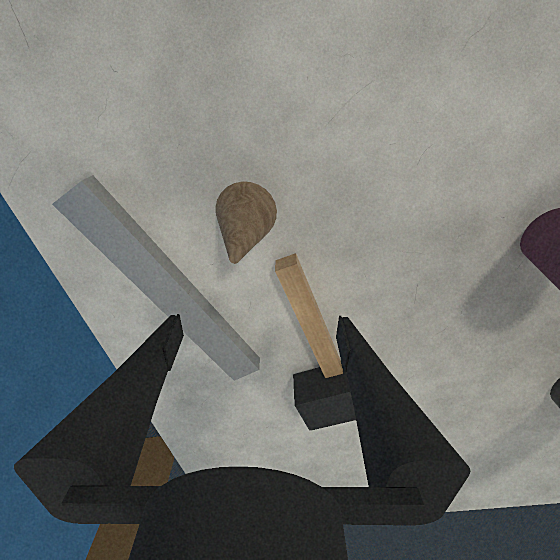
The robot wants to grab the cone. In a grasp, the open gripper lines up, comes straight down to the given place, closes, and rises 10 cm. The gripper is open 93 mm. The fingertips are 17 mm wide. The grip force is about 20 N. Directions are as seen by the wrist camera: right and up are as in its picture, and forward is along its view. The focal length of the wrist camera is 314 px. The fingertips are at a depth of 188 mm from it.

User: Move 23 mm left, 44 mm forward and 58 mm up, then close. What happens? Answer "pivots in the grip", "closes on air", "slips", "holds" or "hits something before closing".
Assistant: holds

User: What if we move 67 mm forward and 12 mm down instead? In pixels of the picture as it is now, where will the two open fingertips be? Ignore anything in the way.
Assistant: (207, 328) and (322, 329)

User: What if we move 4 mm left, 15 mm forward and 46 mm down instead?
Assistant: (182, 392) and (326, 393)

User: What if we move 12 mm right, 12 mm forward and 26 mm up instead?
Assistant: (207, 281) and (352, 283)

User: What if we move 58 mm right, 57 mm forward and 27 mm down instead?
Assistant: (278, 349) and (397, 350)
